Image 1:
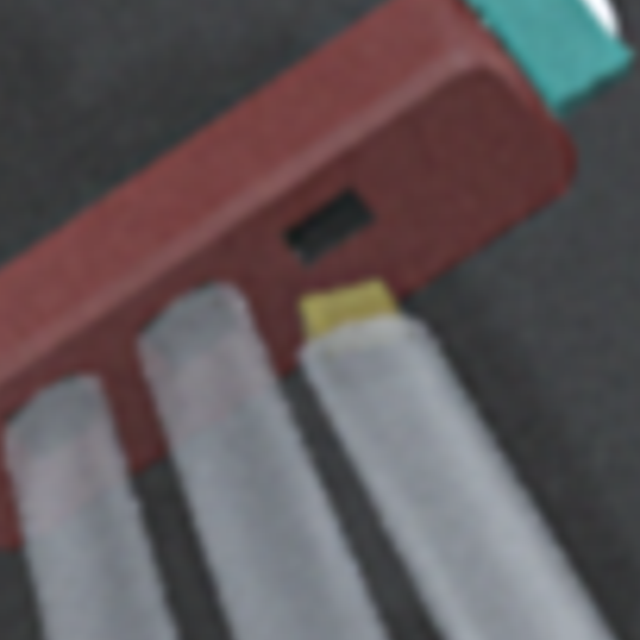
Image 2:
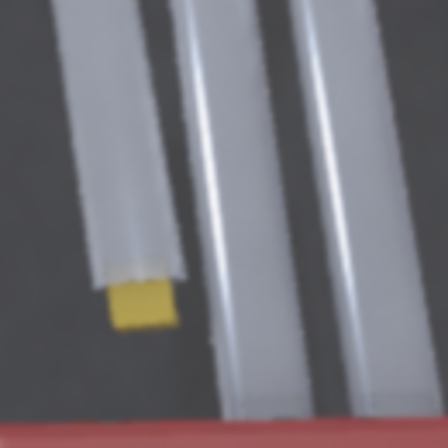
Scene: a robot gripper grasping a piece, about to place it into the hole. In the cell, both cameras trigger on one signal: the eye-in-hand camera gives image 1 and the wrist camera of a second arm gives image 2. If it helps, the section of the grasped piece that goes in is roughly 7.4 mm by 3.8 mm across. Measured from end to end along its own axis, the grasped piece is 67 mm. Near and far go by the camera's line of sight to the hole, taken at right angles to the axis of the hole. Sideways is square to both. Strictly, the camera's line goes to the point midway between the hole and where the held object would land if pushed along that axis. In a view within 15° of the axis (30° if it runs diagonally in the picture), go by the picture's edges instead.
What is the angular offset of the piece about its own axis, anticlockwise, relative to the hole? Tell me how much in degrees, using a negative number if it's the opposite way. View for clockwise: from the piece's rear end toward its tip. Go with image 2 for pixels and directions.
-26

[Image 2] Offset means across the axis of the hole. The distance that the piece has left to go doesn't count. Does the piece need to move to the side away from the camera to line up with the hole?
No

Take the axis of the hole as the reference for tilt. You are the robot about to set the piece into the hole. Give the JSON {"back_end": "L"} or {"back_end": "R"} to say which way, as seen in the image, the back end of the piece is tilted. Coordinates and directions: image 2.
{"back_end": "L"}

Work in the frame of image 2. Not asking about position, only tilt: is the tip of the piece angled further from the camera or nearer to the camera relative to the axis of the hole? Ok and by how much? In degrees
7° nearer

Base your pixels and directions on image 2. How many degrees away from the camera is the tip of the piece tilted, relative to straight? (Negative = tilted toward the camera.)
-7°

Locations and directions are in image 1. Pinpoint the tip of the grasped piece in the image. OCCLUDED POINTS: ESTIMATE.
(341,307)

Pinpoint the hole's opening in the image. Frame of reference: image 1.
(328,227)

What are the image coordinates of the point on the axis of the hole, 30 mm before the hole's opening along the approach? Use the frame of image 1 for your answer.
(421,402)

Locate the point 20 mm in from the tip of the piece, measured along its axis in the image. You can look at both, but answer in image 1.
(422,453)

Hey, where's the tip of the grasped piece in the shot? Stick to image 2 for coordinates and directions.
(146,327)

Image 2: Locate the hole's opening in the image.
(138,422)

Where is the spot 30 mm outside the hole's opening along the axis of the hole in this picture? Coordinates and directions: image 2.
(113,181)

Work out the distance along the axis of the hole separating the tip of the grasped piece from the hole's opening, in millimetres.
11.5

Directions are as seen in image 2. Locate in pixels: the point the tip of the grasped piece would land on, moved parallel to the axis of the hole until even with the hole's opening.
(156,422)

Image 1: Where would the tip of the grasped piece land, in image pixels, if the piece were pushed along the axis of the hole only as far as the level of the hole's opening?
(310,244)
